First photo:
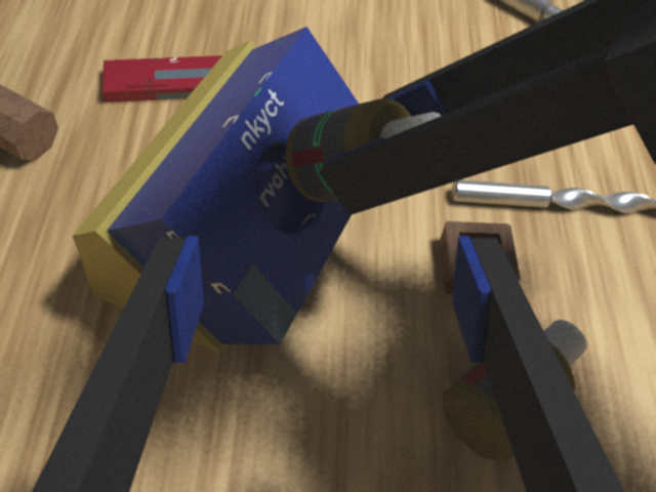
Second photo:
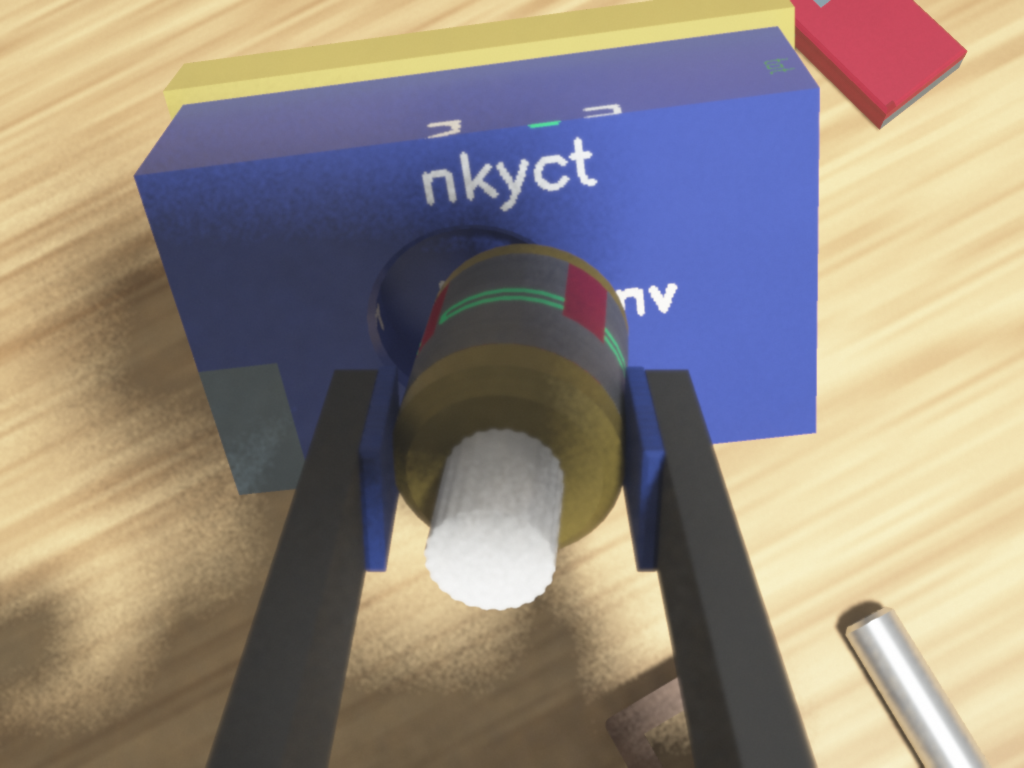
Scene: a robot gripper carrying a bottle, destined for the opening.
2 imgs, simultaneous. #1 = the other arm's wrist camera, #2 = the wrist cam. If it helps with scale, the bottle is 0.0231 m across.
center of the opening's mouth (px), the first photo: [290, 187]
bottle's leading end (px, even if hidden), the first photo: [313, 160]
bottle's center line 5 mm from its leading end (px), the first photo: [326, 157]
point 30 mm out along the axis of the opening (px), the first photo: [376, 169]
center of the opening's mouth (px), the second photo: [473, 322]
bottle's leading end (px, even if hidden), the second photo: [530, 325]
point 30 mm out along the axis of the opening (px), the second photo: [465, 468]
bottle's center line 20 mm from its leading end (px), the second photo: [513, 421]
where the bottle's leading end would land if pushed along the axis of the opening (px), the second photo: [529, 300]
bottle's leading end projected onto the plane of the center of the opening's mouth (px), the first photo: [297, 163]
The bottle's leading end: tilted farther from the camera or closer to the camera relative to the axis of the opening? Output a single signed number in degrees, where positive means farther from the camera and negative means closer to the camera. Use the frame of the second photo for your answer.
0
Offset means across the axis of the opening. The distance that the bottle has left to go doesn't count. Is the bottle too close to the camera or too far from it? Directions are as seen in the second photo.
Too close
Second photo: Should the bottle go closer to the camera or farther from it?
Farther
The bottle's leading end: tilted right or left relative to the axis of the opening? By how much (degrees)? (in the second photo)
6 degrees right
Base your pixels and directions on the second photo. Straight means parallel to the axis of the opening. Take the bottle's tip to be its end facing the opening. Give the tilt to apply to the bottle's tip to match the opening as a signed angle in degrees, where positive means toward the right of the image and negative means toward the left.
-6°
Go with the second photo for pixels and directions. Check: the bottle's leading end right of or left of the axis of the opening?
right
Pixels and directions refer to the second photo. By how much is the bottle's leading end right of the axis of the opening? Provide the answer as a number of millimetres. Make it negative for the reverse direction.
6.8
